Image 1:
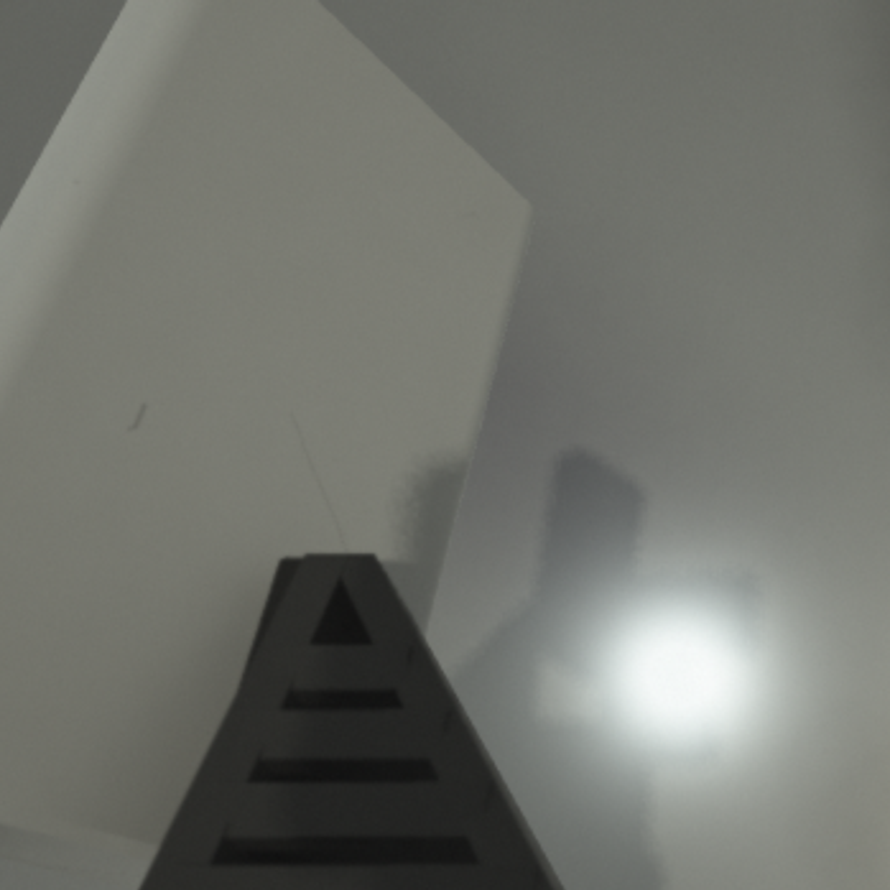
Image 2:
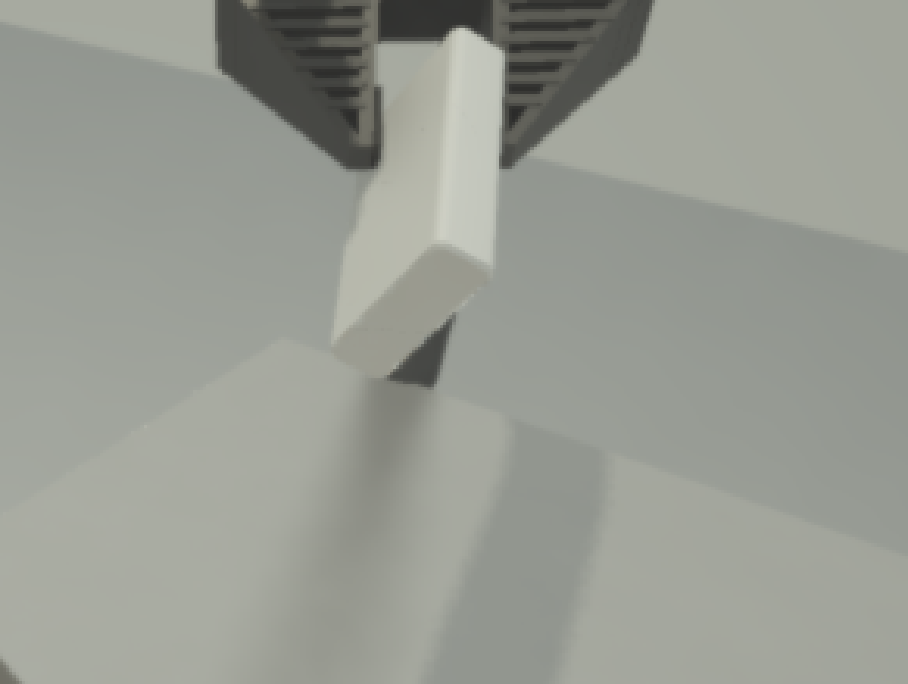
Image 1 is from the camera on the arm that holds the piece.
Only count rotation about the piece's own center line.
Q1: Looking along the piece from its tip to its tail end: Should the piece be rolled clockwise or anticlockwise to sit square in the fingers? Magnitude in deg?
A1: Anticlockwise, 31°

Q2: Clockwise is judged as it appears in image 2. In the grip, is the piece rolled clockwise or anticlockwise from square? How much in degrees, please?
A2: Clockwise, 31°

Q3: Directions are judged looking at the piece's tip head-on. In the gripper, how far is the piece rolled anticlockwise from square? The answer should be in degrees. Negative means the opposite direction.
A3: -31

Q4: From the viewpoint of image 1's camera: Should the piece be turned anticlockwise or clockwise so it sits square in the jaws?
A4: Clockwise
